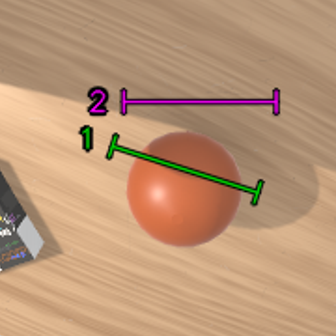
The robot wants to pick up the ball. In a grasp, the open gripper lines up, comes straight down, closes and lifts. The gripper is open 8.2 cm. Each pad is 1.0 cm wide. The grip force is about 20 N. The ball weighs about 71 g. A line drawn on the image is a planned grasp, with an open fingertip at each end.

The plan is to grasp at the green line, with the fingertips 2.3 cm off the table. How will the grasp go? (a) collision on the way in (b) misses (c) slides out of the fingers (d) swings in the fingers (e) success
e
